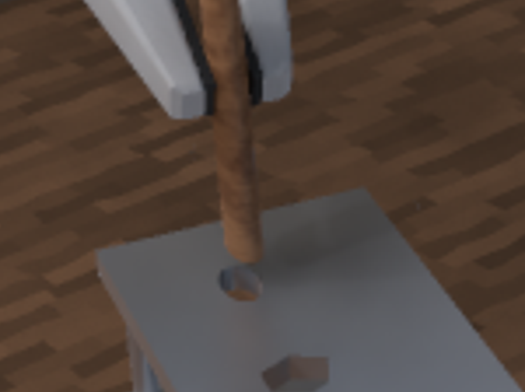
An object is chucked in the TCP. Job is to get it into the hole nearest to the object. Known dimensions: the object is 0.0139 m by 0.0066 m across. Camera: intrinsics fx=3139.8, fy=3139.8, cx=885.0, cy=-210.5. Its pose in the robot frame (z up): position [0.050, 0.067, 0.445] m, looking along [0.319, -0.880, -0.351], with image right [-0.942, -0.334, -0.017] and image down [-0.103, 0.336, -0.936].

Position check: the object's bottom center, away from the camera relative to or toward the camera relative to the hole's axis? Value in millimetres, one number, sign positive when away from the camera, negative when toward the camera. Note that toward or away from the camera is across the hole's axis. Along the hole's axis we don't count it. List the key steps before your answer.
Bottom at [244, 248], hole at [240, 283]
Gap along the axis ≈ 4.4 mm
Pushed straight in, it lands at [246, 268]
Its miss has a component of 14.1 px away from the camera
Scale that way ≈ 2.58 px/mm
Offset = 14.1 / 2.58 = 5.5 mm
Answer: 5.5
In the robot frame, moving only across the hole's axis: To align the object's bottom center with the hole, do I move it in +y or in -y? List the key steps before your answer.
Move right ≈ -1.4 mm, along [-0.84, -0.55, 0.00]
Move away from the camera ≈ -5.5 mm, along [0.55, -0.84, 0.00]
y: -1.4 × -0.55 + -5.5 × -0.84 = 5.4 mm
Answer: +y
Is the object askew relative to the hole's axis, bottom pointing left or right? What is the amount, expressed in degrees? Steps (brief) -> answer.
Bottom at [244, 248]
50 mm back along its center line: [220, 4]
If it were straight, that would be at [220, 4]
The difference has a component of 0.0 px left
At about 5.64 px/mm, that's 0.0 / 5.64 = 0.0 mm
Its top leans asin(0.0 / 50) = 0° that way
Answer: 0°
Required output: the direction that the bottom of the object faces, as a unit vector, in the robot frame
[0.00, 0.00, -1.00]
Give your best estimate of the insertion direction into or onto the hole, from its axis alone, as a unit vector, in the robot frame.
[0.00, 0.00, -1.00]
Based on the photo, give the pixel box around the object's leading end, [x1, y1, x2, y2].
[224, 231, 264, 264]
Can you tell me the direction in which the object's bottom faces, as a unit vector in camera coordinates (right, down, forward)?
[0.02, 0.94, 0.35]
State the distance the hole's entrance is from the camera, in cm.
60.3 cm
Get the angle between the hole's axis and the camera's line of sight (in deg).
61°
